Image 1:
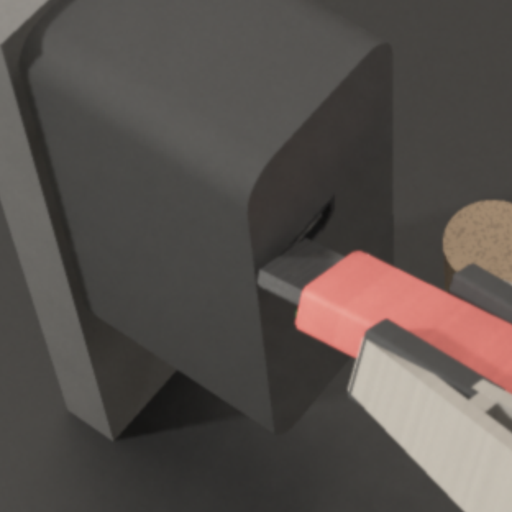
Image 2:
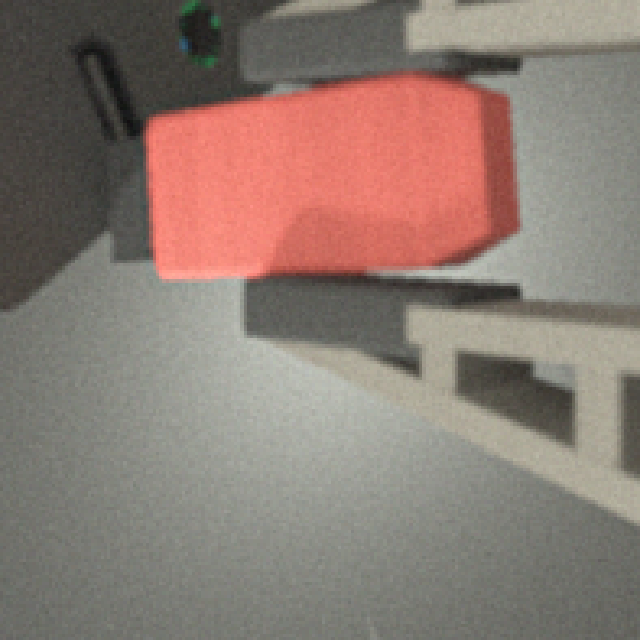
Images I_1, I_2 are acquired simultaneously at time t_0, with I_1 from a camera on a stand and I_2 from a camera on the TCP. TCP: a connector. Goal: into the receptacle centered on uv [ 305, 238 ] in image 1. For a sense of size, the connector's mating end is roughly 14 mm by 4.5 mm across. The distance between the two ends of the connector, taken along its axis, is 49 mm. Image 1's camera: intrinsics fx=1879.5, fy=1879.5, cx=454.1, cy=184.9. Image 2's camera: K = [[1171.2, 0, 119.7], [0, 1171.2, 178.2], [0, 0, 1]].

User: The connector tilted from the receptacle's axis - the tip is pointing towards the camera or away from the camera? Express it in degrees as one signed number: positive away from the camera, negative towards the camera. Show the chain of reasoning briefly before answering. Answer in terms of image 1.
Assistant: Tip at [280, 264]
30 mm back along its center line: [437, 342]
If it were straight, that would be at [430, 358]
The difference has a component of 1.4 px towards the camera
At about 1.67 px/mm, that's 1.4 / 1.67 = 0.8 mm
Its tail end leans asin(0.8 / 30) = 2° that way, so its tip points away from the camera
Answer: +2
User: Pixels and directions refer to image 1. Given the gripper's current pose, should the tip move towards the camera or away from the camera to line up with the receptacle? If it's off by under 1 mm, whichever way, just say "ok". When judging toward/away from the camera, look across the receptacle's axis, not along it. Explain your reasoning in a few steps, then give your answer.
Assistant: Image 1: tip at [280, 264], receptacle at [305, 238]
Image 2: tip at [122, 203], receptacle at [112, 99]
Let g be the gap along the axis, d the offset away from image 1's camera, and s the offset downward in image 1
s ≈ 5.9 mm
In image 1 it looks -1.3 mm out along the axis: 0.94 g + 0.35 d = -1.3
In image 2 it looks 12.3 mm across the axis (down is positive): -0.71 d + 0.7 s = 12.3
Solving: g = 2.9 mm, d = -11.5 mm
Answer: Away
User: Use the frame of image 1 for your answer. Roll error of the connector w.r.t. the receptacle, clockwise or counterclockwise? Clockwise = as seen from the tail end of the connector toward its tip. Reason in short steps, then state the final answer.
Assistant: Across its tip, its midline runs from [277, 275] to [282, 253]
Matched to the receptacle, that would run from [281, 272] to [278, 256]
So it's rolled about 29° clockwise
Answer: Clockwise
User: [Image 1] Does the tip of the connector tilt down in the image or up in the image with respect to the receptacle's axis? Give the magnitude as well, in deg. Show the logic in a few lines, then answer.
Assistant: Tip at [280, 264]
30 mm back along its center line: [437, 342]
If it were straight, that would be at [430, 358]
The difference has a component of 17.3 px up in the image
At about 6.33 px/mm, that's 17.3 / 6.33 = 2.7 mm
Its tail end leans asin(2.7 / 30) = 5° that way, so its tip points down in the image
Answer: Down, 5°
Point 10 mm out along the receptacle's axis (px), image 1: [352, 267]
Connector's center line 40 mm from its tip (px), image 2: [409, 172]
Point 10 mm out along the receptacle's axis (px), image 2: [174, 90]
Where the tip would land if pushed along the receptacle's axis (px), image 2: [104, 204]
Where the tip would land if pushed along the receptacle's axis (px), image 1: [265, 255]
